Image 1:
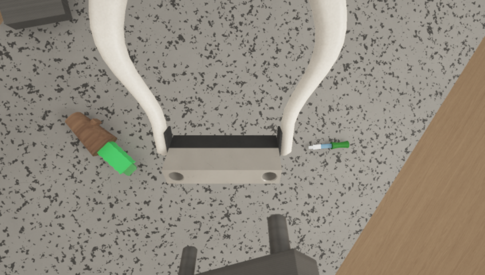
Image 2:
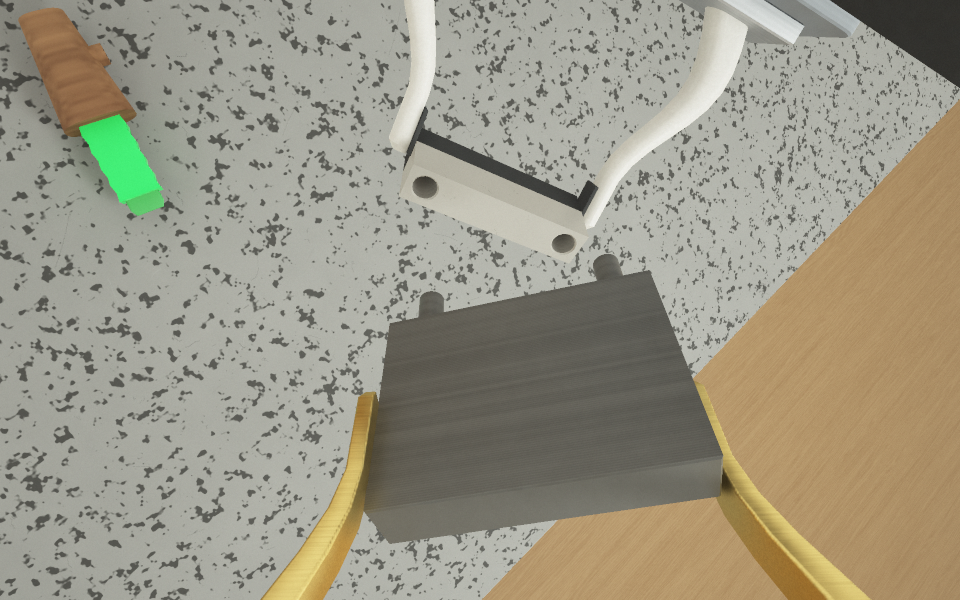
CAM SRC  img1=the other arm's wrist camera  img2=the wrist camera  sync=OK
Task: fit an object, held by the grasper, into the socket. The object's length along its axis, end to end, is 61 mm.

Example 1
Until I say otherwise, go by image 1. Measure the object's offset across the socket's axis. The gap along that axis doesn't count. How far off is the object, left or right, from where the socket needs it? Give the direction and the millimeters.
4 mm right
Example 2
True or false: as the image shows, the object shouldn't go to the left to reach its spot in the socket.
False
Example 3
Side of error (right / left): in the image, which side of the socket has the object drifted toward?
Right
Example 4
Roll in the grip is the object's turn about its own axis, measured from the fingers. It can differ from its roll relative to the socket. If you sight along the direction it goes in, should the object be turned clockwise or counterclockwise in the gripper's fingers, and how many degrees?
Clockwise, 13 degrees
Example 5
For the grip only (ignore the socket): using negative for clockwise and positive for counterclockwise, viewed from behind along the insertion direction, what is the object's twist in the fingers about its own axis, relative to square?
13°
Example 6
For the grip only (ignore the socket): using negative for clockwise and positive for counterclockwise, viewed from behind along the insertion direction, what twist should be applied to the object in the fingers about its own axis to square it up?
-13°
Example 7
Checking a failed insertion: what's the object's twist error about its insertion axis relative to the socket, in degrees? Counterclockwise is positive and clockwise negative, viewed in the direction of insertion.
40°
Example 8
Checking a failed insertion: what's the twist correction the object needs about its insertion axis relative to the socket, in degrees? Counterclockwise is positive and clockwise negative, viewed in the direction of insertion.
-40°
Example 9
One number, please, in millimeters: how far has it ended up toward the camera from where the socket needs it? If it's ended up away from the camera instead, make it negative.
+1 mm
